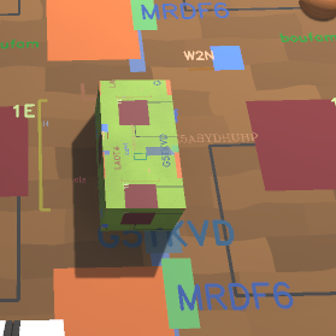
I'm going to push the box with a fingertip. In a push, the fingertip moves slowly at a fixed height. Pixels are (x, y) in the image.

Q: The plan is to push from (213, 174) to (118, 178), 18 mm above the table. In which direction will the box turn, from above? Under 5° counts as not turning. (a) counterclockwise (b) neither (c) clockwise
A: c
